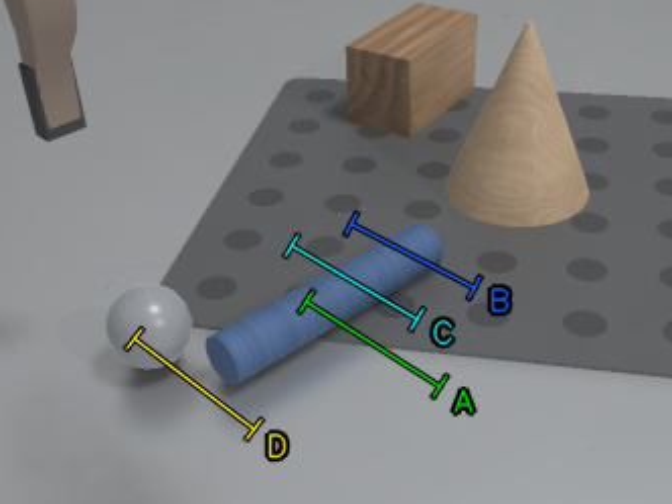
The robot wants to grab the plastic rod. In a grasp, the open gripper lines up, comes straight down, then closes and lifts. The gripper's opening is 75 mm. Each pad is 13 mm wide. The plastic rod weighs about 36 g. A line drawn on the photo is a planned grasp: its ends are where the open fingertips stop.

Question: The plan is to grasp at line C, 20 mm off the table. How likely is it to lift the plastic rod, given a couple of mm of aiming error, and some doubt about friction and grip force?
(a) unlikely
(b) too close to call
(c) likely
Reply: a
